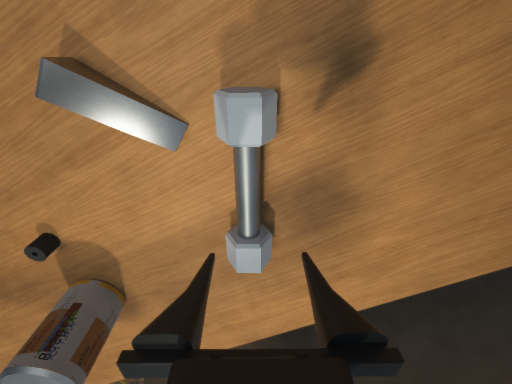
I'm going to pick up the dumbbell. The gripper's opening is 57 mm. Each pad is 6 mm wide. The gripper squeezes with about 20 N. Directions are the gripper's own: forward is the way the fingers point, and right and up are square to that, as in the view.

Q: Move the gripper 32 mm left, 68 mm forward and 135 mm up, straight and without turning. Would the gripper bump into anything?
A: No

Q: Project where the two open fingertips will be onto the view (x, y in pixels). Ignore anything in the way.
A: (159, 20) and (250, 18)

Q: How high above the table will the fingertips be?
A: 38 mm
